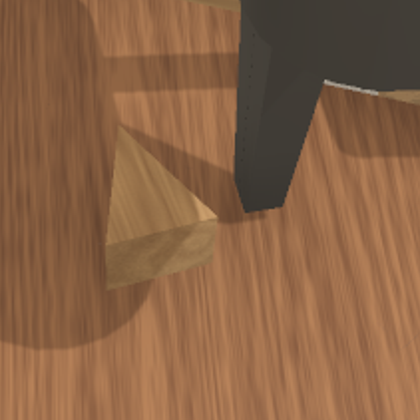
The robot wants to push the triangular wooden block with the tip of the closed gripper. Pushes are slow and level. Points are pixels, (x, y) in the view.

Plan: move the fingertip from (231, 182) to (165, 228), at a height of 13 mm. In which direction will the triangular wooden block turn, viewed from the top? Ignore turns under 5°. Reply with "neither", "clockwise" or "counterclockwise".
clockwise
